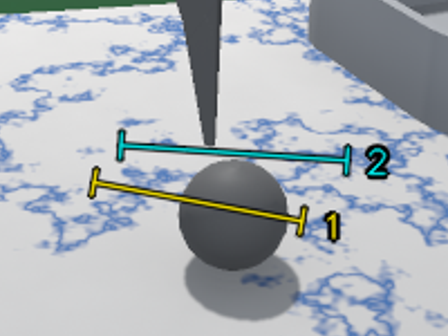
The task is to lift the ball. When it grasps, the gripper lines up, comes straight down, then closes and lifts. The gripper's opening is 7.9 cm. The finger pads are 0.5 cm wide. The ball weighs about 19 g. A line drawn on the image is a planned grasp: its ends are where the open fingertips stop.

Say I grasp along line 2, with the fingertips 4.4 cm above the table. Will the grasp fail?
Yes
